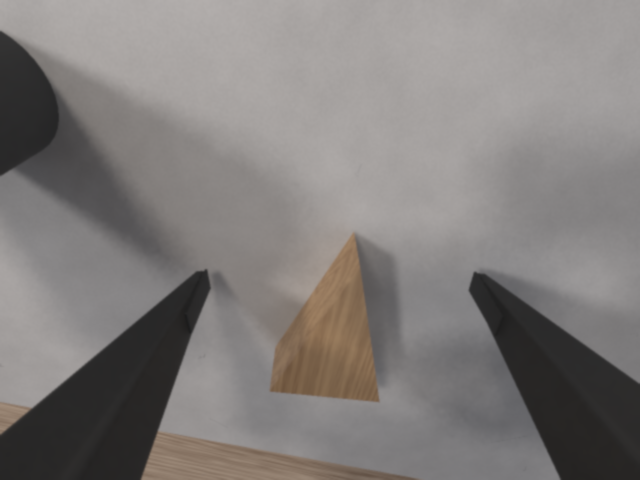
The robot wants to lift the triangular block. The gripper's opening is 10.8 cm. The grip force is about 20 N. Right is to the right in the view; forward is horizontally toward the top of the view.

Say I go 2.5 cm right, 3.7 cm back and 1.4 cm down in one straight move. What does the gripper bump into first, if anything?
The table
